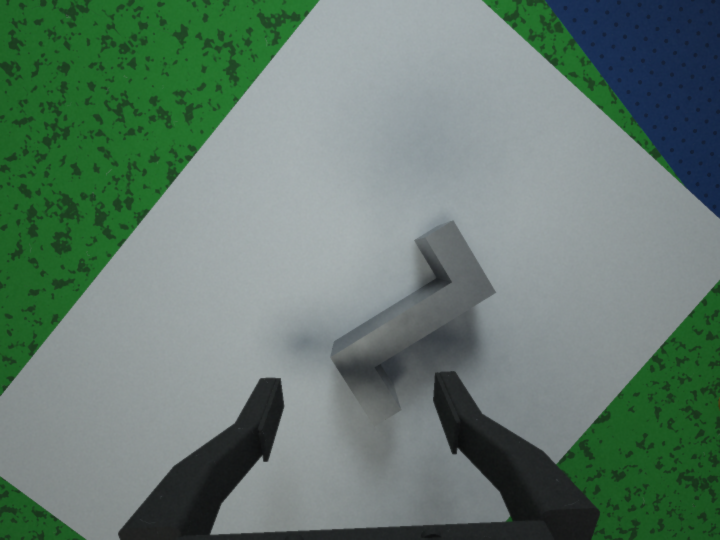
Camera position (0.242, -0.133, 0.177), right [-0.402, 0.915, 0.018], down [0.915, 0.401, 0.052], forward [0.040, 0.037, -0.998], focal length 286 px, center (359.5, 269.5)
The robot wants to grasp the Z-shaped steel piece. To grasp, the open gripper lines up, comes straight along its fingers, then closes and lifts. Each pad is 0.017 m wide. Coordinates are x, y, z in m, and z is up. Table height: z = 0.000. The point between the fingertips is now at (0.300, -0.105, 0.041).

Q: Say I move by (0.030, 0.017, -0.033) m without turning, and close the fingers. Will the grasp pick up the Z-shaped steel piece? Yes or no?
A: No

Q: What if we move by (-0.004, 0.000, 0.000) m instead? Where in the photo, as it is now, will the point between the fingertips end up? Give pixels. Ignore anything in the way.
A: (361, 381)

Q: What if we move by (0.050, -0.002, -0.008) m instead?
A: (316, 466)

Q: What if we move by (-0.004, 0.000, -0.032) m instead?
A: (360, 357)

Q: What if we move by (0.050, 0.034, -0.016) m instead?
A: (378, 480)

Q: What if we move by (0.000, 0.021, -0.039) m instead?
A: (388, 372)

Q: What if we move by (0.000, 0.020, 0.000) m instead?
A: (396, 405)
